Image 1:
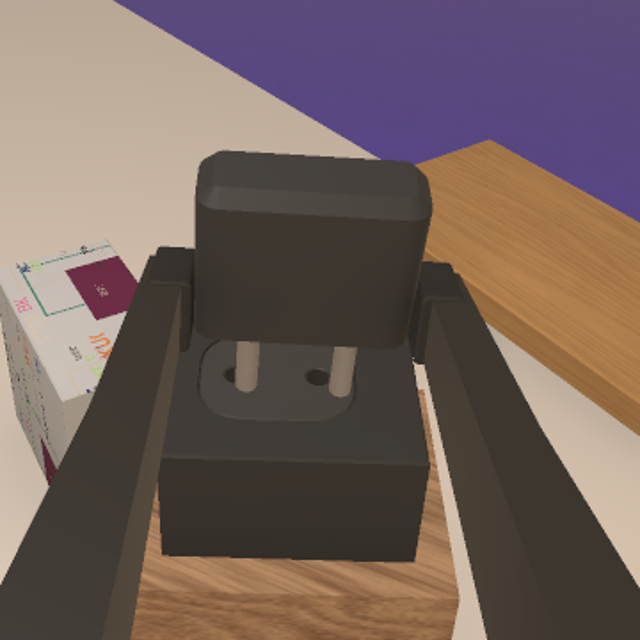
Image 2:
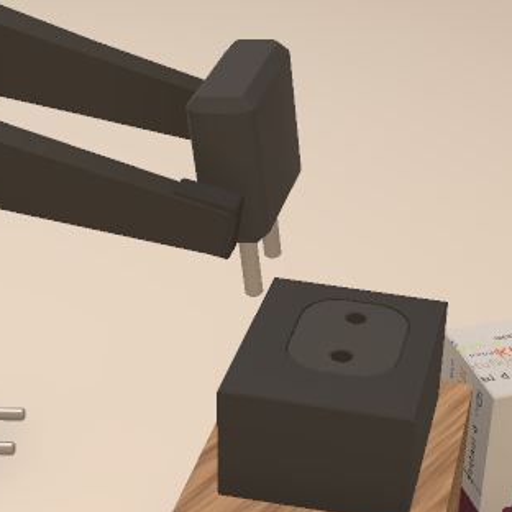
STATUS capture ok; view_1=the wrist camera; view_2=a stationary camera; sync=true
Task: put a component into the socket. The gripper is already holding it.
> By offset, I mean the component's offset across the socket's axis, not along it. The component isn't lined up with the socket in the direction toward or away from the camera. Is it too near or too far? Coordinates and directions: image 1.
Too near

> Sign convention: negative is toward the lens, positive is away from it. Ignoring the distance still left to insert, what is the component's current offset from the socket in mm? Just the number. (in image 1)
-21.8

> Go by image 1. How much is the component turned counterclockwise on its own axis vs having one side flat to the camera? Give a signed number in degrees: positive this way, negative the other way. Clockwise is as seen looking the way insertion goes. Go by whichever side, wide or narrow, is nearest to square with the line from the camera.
4.4

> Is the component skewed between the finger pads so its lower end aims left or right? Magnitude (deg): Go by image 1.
0.0°

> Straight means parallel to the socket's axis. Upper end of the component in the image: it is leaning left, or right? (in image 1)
right

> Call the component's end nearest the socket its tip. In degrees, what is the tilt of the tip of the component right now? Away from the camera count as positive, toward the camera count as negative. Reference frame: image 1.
+6.3°

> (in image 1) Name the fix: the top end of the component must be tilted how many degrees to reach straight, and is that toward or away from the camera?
6.3 degrees away from the camera
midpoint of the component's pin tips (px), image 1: (292, 387)
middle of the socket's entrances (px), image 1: (277, 375)
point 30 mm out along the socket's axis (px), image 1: (281, 270)
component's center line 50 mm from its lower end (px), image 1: (313, 192)
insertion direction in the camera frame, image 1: [-0.03, 0.85, 0.53]
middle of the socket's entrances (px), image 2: (349, 336)
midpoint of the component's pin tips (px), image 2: (263, 273)
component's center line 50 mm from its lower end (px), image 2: (240, 83)
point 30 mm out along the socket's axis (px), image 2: (354, 232)
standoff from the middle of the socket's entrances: 16.5 mm
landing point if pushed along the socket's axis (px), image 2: (263, 329)
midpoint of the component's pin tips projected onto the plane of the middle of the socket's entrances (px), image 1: (289, 445)

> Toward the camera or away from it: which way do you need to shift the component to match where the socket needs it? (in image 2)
Toward

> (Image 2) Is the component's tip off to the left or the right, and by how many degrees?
The right, 6.6°
